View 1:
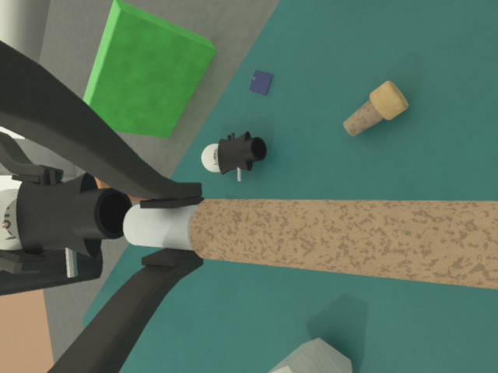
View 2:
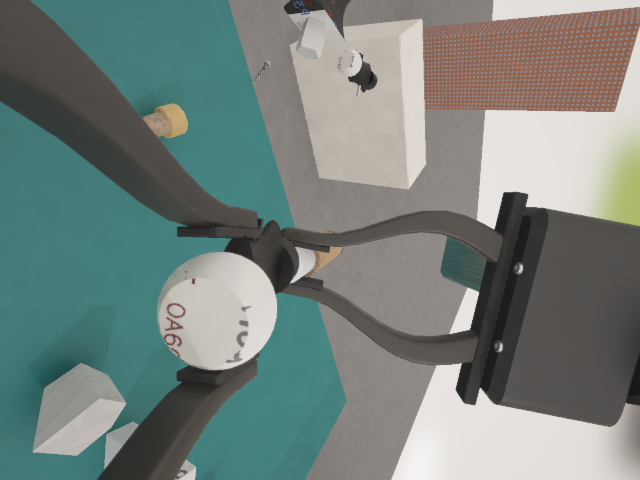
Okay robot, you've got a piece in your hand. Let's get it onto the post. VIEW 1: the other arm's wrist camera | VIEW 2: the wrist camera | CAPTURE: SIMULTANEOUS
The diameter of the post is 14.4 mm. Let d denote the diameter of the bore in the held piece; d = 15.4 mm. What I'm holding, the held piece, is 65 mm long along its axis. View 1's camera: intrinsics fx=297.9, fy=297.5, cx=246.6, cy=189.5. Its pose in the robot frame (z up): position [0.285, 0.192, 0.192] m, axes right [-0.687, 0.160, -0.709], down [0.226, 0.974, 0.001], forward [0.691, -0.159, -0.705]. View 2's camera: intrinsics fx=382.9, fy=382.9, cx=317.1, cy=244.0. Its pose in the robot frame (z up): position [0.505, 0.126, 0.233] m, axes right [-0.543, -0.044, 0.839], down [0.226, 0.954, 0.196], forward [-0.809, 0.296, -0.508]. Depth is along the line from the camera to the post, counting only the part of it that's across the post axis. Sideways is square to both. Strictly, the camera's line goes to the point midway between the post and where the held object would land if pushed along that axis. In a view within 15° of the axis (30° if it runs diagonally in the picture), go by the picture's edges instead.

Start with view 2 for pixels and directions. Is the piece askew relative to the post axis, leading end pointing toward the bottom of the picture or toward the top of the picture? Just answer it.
Up
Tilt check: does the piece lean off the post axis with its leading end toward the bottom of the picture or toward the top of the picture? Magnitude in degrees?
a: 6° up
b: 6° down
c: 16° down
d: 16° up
a
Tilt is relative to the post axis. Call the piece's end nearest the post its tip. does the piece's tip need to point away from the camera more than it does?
no
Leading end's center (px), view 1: (115, 213)
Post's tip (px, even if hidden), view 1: (135, 224)
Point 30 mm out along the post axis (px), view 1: (78, 221)
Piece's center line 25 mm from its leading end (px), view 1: (66, 215)
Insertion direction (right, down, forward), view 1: [0.91, -0.01, -0.42]
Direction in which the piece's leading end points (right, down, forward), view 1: [0.94, -0.07, -0.33]
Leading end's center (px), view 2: (273, 261)
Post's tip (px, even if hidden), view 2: (284, 267)
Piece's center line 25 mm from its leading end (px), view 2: (255, 277)
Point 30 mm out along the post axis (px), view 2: (259, 279)
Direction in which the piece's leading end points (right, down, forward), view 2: [0.12, -0.16, 0.98]
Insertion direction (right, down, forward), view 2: [0.19, -0.08, 0.98]
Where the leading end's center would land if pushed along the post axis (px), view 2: (282, 257)
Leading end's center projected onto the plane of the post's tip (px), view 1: (138, 213)
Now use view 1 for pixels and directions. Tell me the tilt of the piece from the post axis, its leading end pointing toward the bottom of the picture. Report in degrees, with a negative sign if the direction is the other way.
-4
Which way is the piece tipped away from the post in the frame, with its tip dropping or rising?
rising
